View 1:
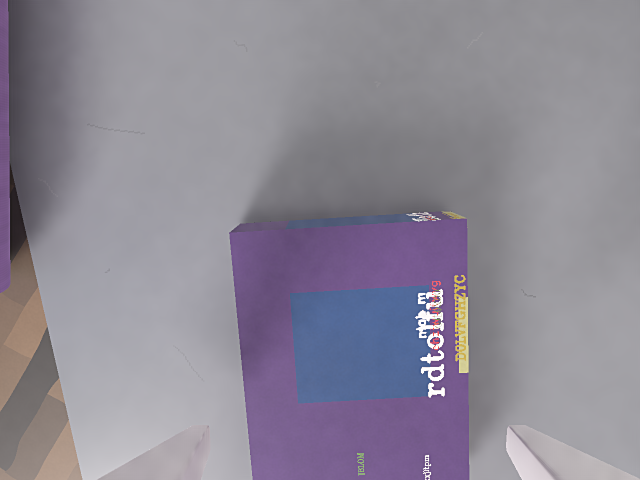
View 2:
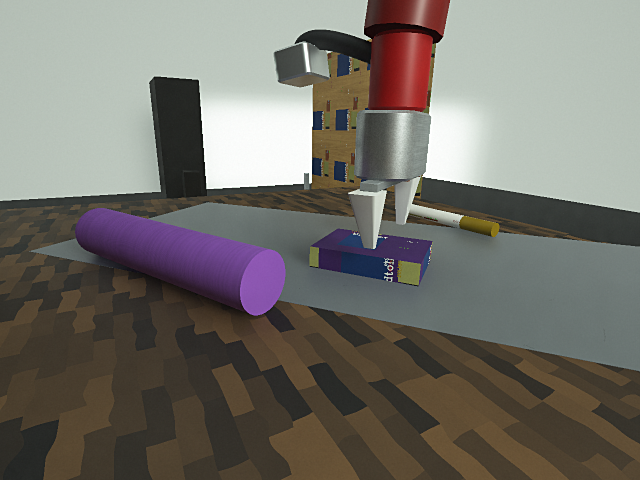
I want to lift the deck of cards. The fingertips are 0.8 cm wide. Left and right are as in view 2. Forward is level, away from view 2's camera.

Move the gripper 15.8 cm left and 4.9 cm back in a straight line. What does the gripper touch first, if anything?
The plastic rod
